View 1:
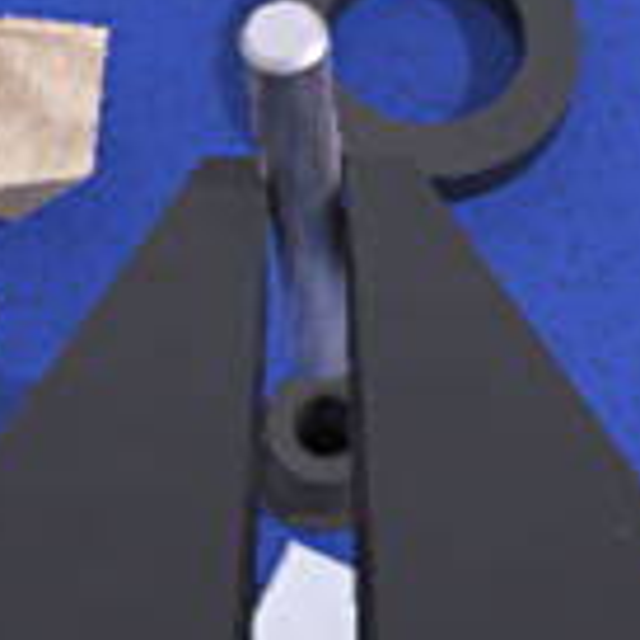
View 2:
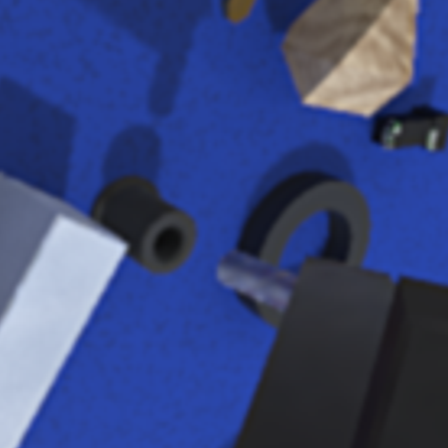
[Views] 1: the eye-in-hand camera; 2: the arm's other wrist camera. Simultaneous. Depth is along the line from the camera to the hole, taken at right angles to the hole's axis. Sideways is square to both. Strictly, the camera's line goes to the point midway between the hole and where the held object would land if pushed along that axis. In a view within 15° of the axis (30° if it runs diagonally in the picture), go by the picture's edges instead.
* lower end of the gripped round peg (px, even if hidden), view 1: (325, 352)
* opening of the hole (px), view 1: (326, 424)
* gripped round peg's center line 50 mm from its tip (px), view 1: (295, 126)
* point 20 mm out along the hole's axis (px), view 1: (328, 373)
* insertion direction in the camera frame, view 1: [0.02, 0.42, 0.91]
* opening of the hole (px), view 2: (170, 243)
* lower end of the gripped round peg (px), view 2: (227, 265)
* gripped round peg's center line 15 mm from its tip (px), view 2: (278, 288)
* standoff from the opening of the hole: 14 mm
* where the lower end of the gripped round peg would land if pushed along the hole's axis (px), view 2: (186, 240)
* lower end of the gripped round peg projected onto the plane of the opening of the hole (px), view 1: (324, 389)
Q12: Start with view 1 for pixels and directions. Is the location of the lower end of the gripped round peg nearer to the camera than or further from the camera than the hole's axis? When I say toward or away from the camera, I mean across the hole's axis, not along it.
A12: further
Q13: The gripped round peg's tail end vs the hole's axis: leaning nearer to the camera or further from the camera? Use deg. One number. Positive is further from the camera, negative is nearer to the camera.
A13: +5.9
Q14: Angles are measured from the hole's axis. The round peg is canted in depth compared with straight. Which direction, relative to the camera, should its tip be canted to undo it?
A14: Away from the camera
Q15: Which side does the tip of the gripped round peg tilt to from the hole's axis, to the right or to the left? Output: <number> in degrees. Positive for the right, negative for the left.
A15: +4.2
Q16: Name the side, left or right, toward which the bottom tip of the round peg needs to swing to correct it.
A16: left
